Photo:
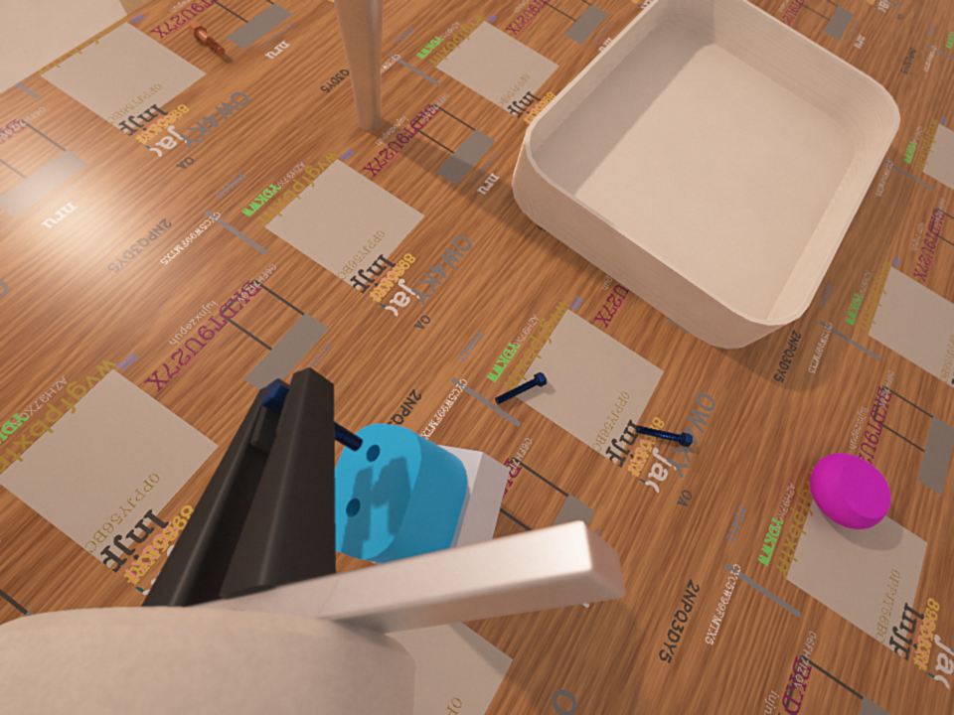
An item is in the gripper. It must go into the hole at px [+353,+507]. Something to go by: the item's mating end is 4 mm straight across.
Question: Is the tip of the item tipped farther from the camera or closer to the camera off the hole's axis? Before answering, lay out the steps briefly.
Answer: If it were straight, the item would be seen about 49° from end-on
It's seen about 59° from end-on
Its tail end leans 59 - 49 = 10° farther from the camera, so its tip points closer to the camera
=> Closer
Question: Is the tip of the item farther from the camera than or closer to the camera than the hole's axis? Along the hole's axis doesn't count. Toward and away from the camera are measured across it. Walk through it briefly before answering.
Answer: Tip at (358, 445), hole at (353, 507)
Gap along the axis ≈ 10.9 mm
Pushed straight in, it lands at (385, 457)
Its miss has a component of 9.7 px closer to the camera
Scale that way ≈ 2.56 px/mm
Offset = 9.7 / 2.56 = 3.8 mm
=> Closer
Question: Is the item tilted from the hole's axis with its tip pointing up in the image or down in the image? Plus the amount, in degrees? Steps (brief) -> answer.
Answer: Tip at (358, 445)
20 mm back along its center line: (295, 406)
If it were straight, that would be at (298, 417)
The difference has a component of 9.8 px up in the image
At about 4.44 px/mm, that's 9.8 / 4.44 = 2.2 mm
Its tail end leans asin(2.2 / 20) = 6° that way, so its tip points down in the image
=> 6° down
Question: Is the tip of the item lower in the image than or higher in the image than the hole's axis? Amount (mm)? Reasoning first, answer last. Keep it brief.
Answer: Tip at (358, 445), hole at (353, 507)
Gap along the axis ≈ 10.9 mm
Pushed straight in, it lands at (385, 457)
Its miss has a component of 58.3 px up in the image
Scale that way ≈ 3.84 px/mm
Offset = 58.3 / 3.84 = 15.2 mm
=> 15.2 mm higher
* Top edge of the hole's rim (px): (357, 498)
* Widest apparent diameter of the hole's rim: 20 px
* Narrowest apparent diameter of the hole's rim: 13 px
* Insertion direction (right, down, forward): [0.50, 0.45, 0.73]
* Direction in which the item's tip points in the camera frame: [0.59, 0.56, 0.58]
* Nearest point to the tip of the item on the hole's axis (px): (323, 498)
